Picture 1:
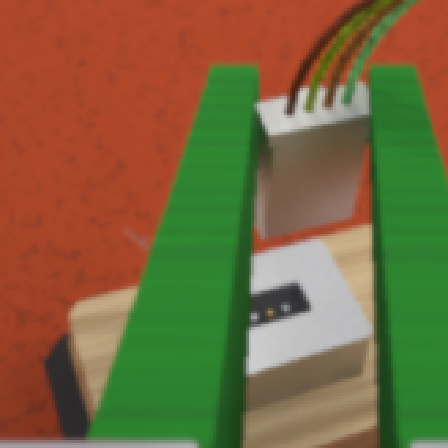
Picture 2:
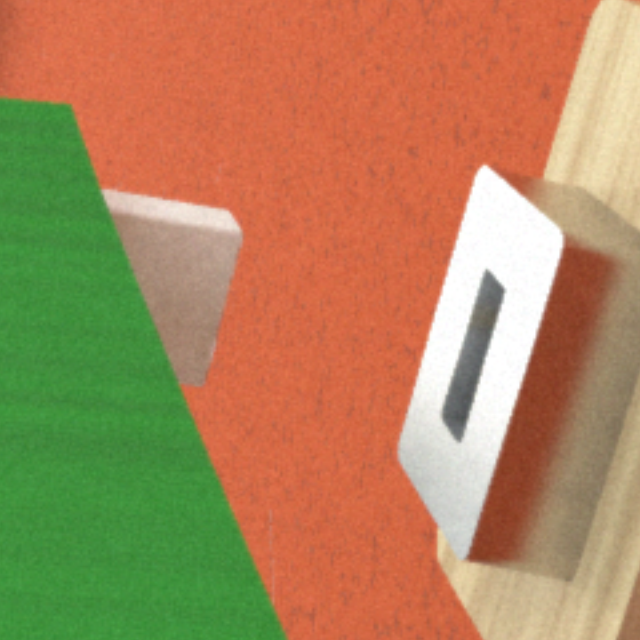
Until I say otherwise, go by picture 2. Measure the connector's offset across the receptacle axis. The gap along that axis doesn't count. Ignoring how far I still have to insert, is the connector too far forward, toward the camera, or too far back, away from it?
It's too far forward.

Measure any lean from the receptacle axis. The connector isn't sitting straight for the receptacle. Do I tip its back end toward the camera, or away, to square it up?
Away

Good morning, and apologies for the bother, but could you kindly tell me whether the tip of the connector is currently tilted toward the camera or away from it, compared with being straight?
Away

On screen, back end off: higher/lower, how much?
Lower, 2.1°

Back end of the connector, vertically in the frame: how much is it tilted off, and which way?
2.1°, down

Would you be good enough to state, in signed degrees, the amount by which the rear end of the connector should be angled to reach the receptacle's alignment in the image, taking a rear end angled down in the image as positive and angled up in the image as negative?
-2.1°
